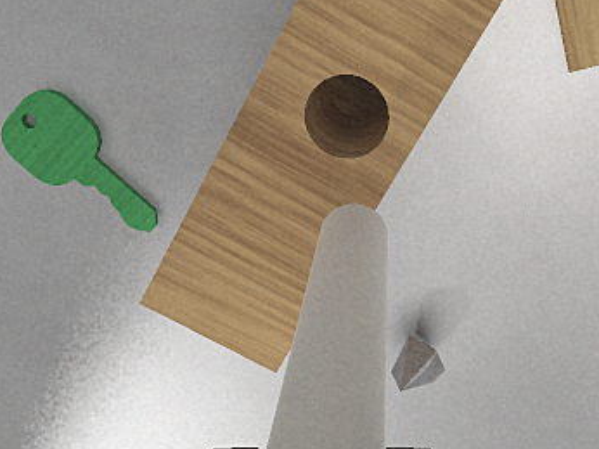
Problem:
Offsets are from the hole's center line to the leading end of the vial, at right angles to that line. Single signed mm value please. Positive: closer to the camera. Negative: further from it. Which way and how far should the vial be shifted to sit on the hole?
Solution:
19.4
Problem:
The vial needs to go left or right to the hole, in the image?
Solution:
Left
